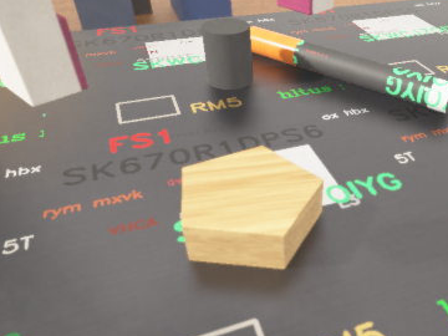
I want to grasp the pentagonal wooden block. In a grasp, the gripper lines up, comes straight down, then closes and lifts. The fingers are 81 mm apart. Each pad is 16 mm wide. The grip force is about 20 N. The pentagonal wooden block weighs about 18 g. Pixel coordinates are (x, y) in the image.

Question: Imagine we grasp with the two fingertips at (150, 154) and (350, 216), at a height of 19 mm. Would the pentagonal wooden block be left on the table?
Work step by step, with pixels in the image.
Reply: Way in: clear.
Between the pads: nothing. They close 3 mm short of it.
Answer: Yes
